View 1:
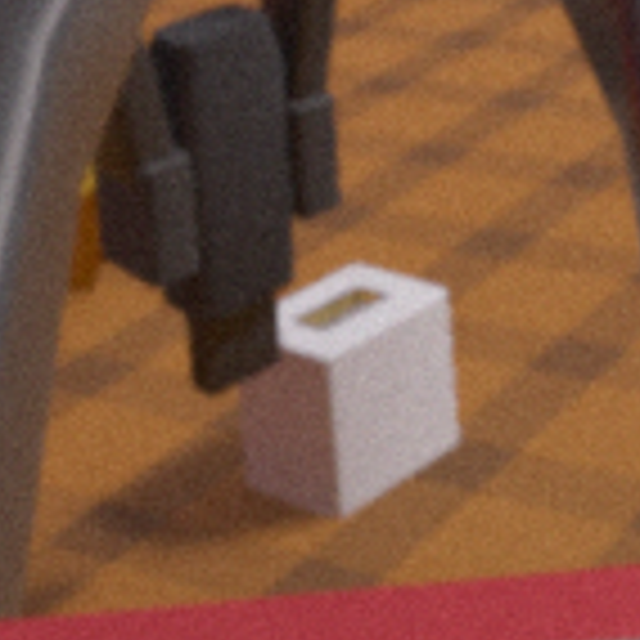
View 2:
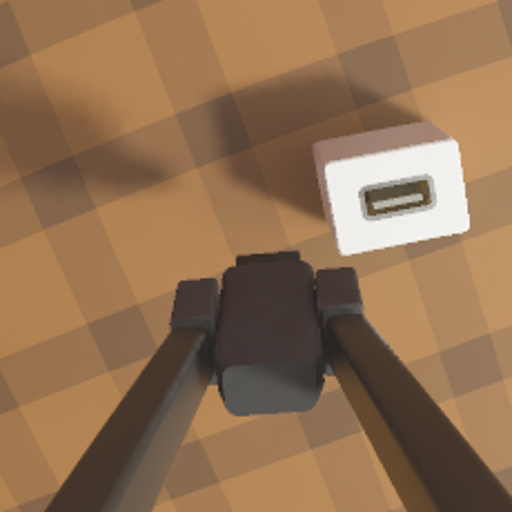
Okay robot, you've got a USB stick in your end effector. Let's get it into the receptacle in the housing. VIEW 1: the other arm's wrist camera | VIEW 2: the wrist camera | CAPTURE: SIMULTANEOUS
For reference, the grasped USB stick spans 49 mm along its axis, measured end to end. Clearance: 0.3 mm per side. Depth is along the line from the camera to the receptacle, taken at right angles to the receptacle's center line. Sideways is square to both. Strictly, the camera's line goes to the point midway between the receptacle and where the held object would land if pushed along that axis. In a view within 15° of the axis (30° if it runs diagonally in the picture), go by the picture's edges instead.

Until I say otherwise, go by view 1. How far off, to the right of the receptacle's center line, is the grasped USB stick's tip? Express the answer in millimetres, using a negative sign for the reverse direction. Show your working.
Tip at [237, 374], receptacle at [341, 308]
Gap along the axis ≈ 2.8 mm
Pushed straight in, it lands at [239, 394]
Its miss has a component of 108.5 px to the left
Scale that way ≈ 7.33 px/mm
Offset = 108.5 / 7.33 = 14.8 mm
Answer: -14.8
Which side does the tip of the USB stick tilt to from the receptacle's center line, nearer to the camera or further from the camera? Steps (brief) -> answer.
Tip at [237, 374]
30 mm back along its center line: [220, 164]
If it were straight, that would be at [218, 155]
The difference has a component of 7.9 px nearer to the camera
At about 2.63 px/mm, that's 7.9 / 2.63 = 3.0 mm
Its rear end leans asin(3.0 / 30) = 6° that way, so its tip points further from the camera
Answer: further
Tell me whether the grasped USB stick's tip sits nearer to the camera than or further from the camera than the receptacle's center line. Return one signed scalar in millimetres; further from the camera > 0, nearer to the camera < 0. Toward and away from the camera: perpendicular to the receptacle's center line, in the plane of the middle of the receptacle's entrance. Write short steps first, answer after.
View 1: tip at [237, 374], receptacle at [341, 308]
View 2: tip at [268, 263], receptacle at [397, 197]
Let g be the gap along the axis, d the offset away from view 1's camera, and s the offset to the right in view 1
s ≈ -14.8 mm
In view 1 it looks -6.9 mm out along the axis: 0.92 g + 0.4 d + 0.01 s = -6.9
In view 2 it looks -26.9 mm across the axis (right is positive): 0.93 d + 0.35 s = -26.9
Solving: g = 2.8 mm, d = -23.4 mm
Answer: -23.4
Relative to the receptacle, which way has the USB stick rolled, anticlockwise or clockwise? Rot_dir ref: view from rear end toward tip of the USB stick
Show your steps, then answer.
Across its tip, its midline runs from [200, 393] to [273, 356]
Matched to the receptacle, that would run from [204, 395] to [270, 354]
So it's rolled about 7° clockwise
Answer: clockwise
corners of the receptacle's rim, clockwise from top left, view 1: [297, 320], [357, 288], [383, 296], [323, 328]
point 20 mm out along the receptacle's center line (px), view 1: [330, 174]
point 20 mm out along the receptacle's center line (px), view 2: [417, 223]
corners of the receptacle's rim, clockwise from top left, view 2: [363, 191], [427, 178], [431, 204], [367, 216]
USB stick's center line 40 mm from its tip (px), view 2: [269, 359]
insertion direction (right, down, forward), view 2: [-0.11, -0.41, 0.91]
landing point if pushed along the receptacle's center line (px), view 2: [268, 259]
